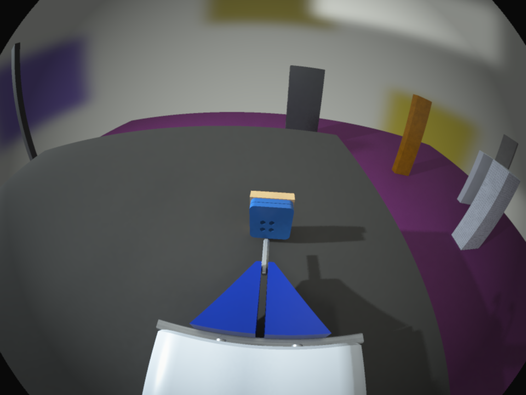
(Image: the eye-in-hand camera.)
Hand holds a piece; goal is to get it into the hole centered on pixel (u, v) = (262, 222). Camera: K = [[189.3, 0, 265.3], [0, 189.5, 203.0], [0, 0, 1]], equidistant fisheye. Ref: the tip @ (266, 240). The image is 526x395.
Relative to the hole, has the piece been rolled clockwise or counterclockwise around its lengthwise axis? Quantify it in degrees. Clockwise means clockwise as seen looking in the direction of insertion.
Can't tell exactly from this view: probably between 34° clockwise and 25° counterclockwise. I'd look again from closer, or from another side.
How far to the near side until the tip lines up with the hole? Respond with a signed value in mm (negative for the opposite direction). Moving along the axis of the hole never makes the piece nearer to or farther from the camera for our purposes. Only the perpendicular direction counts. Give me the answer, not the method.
3.7
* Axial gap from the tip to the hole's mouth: 15.2 mm
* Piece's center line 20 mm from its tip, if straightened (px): (265, 261)
